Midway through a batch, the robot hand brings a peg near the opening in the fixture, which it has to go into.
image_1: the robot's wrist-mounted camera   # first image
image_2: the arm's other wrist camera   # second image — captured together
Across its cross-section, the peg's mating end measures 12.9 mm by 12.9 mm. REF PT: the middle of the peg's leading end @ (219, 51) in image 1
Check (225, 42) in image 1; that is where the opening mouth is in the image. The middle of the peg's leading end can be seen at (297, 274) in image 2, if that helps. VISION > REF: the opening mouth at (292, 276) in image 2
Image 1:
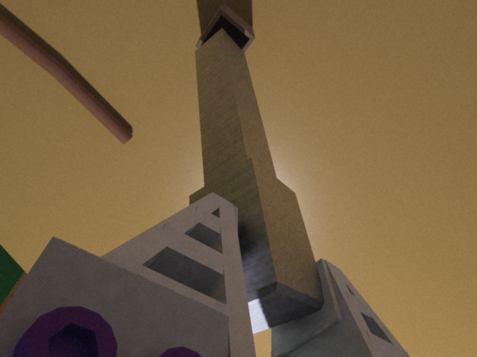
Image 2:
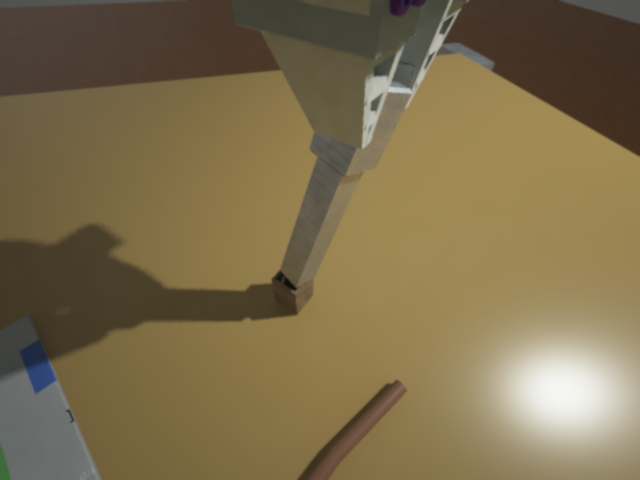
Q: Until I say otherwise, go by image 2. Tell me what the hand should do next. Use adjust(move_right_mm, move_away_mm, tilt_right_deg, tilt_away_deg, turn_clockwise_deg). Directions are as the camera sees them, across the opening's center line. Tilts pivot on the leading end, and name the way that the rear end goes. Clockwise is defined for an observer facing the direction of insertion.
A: adjust(-2.4, 1.9, -17, -6, -13)
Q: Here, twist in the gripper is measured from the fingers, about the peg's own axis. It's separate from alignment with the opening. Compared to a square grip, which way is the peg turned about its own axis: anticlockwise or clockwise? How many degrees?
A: clockwise, 14°
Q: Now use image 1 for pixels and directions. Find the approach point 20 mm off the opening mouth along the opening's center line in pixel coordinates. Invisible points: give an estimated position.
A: (223, 54)
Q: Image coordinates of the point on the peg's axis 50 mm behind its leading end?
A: (235, 147)
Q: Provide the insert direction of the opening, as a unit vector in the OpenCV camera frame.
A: [0.00, -0.55, 0.83]
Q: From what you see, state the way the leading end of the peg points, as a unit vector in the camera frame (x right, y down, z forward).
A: [-0.12, -0.76, 0.64]
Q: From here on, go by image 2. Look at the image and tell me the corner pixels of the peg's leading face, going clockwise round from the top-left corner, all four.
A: (281, 271), (298, 262), (312, 277), (295, 287)
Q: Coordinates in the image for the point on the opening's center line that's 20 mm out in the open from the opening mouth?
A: (290, 252)
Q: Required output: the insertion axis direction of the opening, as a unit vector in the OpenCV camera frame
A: [-0.02, 0.64, 0.77]
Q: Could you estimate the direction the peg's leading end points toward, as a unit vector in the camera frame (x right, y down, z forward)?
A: [-0.30, 0.71, 0.64]
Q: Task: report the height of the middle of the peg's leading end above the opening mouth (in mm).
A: 4.2 mm
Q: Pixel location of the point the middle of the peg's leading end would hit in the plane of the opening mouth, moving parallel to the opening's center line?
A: (297, 278)
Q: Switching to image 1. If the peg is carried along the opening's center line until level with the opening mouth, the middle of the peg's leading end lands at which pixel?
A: (220, 49)
